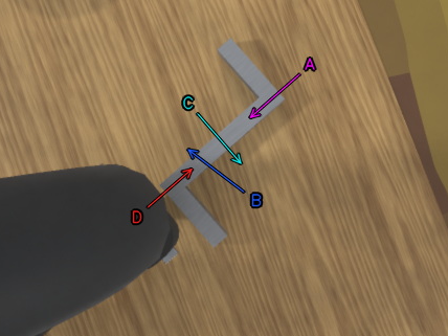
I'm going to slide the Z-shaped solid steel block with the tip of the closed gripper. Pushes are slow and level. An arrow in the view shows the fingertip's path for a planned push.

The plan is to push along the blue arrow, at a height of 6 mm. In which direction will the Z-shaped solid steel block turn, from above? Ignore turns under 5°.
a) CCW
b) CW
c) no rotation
b
